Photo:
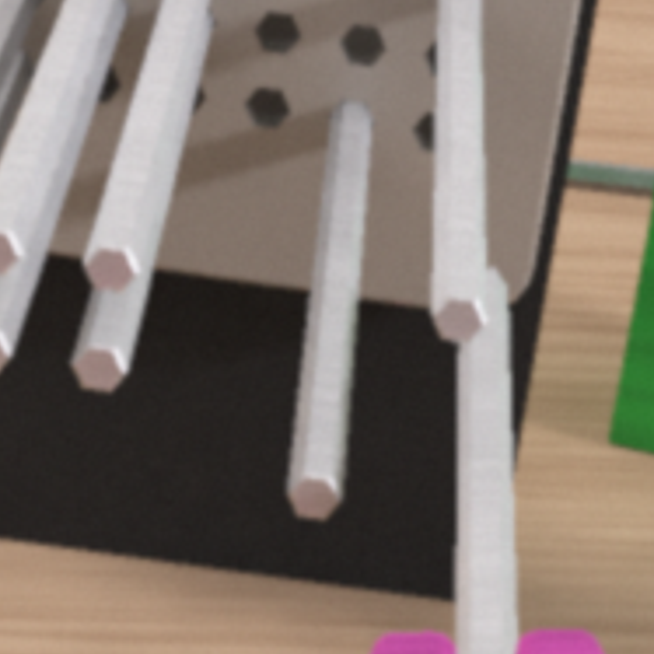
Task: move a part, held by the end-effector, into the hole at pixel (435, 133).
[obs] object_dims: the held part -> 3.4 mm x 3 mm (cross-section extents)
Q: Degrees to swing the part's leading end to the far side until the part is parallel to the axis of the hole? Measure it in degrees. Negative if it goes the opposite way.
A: 0.0

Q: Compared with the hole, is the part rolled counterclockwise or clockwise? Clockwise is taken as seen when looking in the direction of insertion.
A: counterclockwise

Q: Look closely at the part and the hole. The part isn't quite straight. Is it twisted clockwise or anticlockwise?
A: anticlockwise

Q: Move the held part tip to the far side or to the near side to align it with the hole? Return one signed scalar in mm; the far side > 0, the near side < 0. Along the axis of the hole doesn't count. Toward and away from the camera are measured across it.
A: 2.8

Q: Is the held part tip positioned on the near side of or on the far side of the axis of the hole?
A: near side

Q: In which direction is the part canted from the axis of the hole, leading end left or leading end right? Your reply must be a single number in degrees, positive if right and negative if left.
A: 0.2

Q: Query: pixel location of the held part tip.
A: [483, 286]

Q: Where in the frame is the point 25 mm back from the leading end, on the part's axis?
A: [484, 422]

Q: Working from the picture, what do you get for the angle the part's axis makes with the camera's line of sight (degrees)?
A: 20.7°

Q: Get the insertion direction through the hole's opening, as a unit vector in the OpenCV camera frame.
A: [-0.01, -0.40, 0.92]

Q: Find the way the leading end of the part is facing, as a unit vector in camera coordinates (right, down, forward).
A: [-0.01, -0.40, 0.92]

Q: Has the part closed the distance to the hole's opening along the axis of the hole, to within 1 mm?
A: no

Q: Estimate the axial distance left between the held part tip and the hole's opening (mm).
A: 44.1 mm

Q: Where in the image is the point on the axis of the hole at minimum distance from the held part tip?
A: [431, 322]

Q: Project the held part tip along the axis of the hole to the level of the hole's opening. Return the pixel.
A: [479, 101]

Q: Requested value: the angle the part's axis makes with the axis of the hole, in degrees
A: 0.2°
